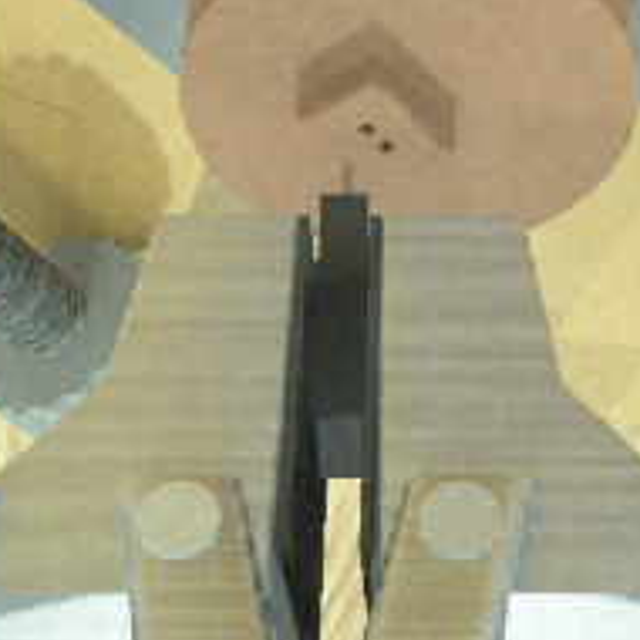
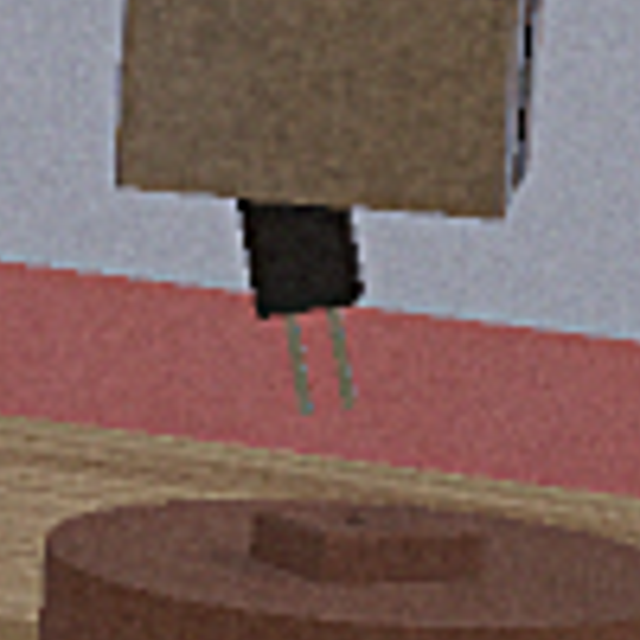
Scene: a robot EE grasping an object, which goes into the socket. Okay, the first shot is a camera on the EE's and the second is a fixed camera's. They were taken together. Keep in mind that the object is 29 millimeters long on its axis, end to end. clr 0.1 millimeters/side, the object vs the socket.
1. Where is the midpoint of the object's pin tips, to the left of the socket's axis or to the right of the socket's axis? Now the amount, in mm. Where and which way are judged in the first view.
Left, 2.2 mm
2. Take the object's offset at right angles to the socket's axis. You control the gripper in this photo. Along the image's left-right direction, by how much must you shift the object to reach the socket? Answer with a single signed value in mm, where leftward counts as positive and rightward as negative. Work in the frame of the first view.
-2.2 mm
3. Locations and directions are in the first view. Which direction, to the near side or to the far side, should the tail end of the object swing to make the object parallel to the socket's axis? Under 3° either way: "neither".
Far side
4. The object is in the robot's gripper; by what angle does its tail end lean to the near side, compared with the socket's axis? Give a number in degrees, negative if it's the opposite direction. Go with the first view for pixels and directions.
+14
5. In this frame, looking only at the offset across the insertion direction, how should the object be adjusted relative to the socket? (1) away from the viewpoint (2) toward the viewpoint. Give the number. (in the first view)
1
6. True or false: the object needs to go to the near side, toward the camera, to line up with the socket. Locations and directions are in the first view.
False
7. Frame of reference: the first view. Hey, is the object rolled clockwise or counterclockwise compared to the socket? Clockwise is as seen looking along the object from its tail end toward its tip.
Clockwise
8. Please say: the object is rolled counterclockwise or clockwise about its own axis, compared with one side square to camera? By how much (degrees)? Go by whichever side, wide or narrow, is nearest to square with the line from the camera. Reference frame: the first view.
Hard to tell from this view: somewhere between 4° clockwise and 25° counterclockwise. A closer look or another angle would help.
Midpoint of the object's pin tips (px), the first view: (348, 176)
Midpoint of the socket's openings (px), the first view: (376, 138)
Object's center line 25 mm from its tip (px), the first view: (341, 403)
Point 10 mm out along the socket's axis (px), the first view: (373, 234)
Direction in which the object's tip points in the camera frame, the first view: [-0.03, -0.70, 0.72]
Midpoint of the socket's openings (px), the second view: (369, 517)
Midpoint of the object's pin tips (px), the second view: (328, 410)
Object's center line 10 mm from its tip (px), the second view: (300, 240)
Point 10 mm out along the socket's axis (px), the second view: (381, 348)
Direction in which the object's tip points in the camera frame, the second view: [0.16, 0.98, 0.15]
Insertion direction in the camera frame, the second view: [-0.08, 0.98, 0.20]
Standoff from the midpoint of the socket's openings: 6.4 mm
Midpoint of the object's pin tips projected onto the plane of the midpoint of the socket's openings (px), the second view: (320, 519)
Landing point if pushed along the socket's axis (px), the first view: (351, 116)
